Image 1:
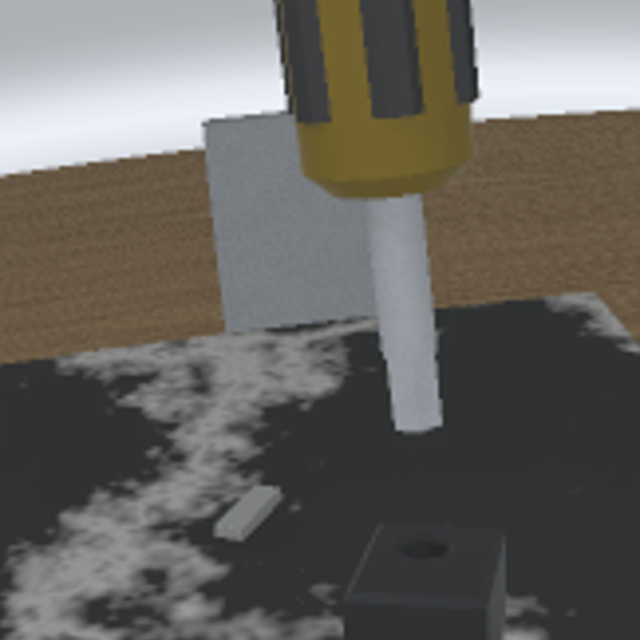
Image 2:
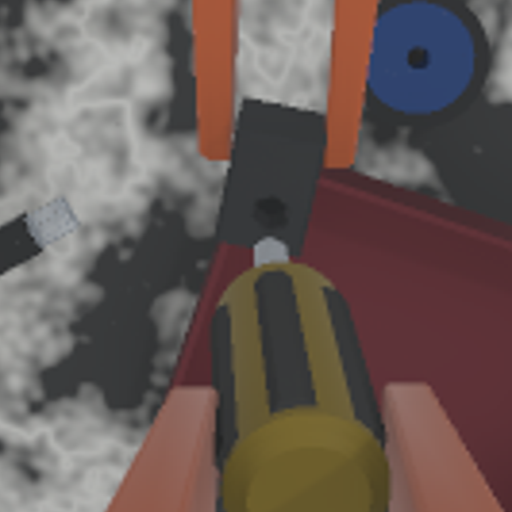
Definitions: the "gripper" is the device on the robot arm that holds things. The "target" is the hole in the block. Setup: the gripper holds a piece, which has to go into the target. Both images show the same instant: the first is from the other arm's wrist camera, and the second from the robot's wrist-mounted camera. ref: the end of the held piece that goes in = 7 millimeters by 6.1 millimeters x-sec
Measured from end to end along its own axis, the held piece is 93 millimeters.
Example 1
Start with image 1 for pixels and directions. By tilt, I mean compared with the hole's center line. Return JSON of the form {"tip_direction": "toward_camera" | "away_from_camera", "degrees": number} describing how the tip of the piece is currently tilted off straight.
{"tip_direction": "away_from_camera", "degrees": 3.7}
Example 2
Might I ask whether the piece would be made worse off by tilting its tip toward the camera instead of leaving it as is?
No
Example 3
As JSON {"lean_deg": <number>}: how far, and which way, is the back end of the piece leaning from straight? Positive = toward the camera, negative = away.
{"lean_deg": 3.7}
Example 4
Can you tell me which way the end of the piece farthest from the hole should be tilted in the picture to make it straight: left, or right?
Right
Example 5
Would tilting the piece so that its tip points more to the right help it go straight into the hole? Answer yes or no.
no
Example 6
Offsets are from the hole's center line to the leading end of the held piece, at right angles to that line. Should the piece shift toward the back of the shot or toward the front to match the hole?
Toward the front
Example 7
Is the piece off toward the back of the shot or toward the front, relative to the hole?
Toward the back
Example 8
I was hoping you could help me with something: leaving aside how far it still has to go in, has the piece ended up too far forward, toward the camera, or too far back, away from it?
back
